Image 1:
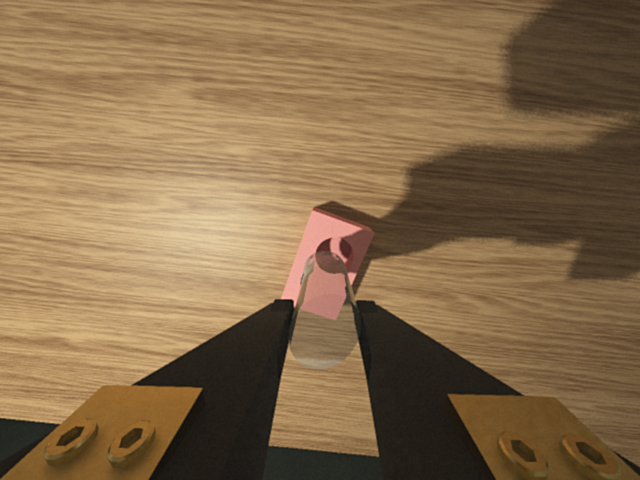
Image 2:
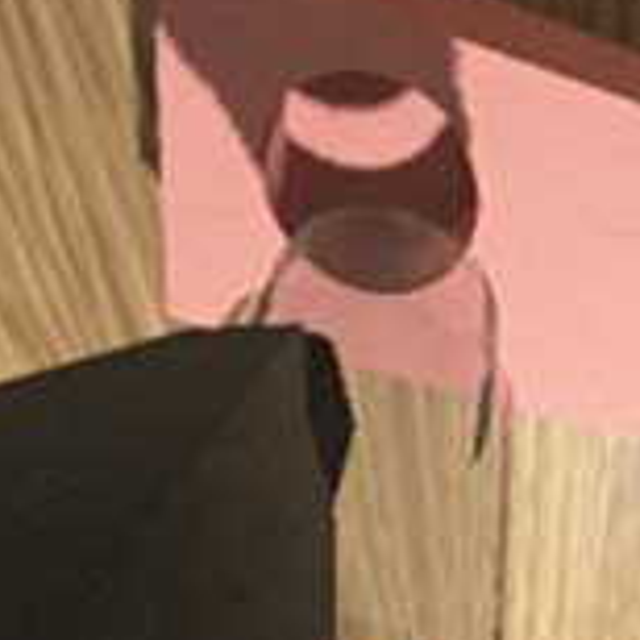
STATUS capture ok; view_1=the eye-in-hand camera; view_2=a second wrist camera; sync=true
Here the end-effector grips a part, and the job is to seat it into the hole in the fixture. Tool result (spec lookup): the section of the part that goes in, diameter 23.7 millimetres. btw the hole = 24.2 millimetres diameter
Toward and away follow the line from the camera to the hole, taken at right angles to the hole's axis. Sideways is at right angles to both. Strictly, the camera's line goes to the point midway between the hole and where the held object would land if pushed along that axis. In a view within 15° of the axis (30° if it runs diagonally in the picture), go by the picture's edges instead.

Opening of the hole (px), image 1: [334, 256]
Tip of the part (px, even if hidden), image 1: [324, 270]
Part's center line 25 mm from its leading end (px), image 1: [324, 292]
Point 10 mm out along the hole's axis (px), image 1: [335, 261]
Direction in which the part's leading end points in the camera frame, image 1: [0.03, -0.27, 0.96]
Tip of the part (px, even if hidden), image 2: [388, 314]
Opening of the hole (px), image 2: [371, 193]
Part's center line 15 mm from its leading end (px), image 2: [366, 397]
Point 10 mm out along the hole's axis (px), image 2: [357, 234]
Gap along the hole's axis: 15.5 mm
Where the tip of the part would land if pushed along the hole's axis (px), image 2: [406, 245]
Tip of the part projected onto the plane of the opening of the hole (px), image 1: [324, 260]
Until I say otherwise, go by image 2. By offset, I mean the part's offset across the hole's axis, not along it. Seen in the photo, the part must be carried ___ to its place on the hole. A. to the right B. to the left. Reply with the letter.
B
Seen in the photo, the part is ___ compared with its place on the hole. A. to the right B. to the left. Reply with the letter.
A
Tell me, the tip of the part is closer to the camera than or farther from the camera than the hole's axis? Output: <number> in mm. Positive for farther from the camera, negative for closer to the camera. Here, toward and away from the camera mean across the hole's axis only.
4.1
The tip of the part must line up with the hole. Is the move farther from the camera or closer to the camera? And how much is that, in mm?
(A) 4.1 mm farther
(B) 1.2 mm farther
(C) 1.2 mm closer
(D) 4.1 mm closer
D
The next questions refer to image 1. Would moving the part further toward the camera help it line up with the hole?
Yes
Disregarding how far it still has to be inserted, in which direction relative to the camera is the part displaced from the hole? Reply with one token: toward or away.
away
